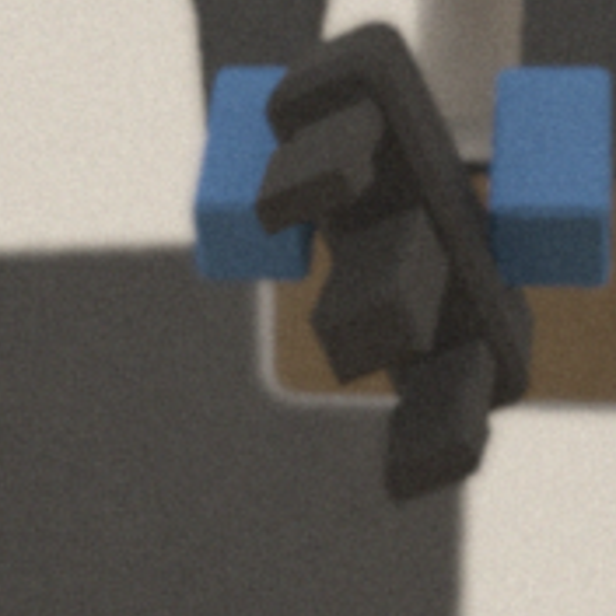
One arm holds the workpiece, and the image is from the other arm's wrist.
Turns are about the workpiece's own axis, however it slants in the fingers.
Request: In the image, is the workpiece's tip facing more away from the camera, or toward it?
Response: toward
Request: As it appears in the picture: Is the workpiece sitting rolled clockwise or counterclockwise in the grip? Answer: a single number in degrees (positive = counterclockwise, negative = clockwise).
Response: 24
